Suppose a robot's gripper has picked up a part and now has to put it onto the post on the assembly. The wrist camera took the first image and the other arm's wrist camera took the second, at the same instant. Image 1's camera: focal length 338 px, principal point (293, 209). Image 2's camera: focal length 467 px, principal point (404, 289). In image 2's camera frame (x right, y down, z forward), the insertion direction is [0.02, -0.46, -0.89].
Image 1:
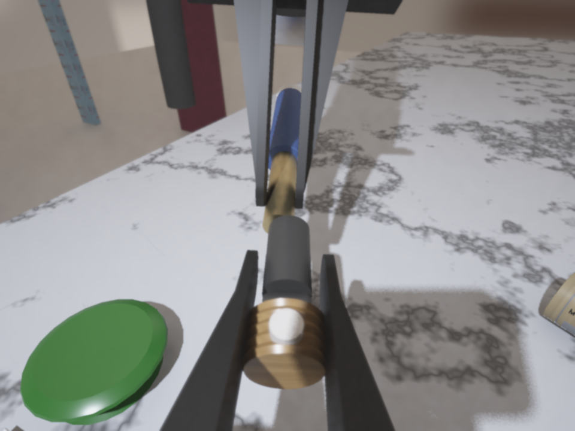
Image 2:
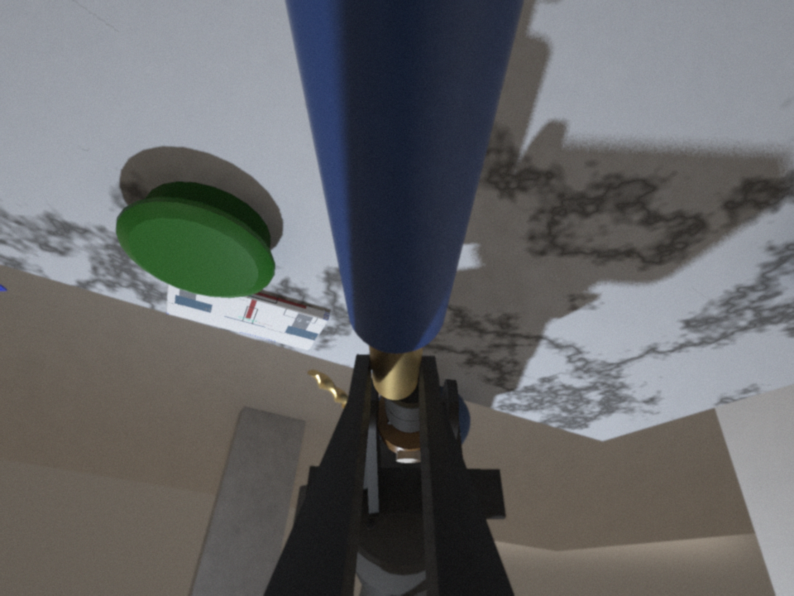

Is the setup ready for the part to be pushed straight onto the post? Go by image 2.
Not yet. Move the part 5.1 mm left. Then guide it straight on.
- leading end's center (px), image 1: (289, 230)
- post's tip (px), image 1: (278, 226)
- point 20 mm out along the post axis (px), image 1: (274, 260)
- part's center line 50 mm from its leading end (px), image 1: (285, 333)
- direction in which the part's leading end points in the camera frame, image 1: [0.01, -0.65, 0.76]
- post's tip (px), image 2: (395, 377)
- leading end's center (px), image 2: (411, 380)
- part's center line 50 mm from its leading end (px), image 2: (409, 417)
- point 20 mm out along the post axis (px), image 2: (394, 393)
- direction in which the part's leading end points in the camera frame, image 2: [0.00, -0.48, -0.88]
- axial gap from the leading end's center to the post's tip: 2.3 mm
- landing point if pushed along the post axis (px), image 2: (411, 378)
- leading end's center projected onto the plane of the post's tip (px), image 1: (289, 226)
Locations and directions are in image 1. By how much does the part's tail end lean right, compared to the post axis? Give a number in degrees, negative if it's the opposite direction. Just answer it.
1
